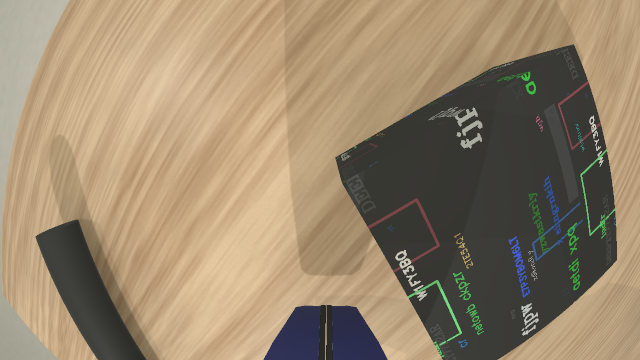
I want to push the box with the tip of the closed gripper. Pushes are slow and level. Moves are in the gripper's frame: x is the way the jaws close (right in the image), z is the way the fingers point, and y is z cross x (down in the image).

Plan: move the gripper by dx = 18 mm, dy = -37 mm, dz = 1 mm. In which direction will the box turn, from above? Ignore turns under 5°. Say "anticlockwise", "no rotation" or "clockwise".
clockwise
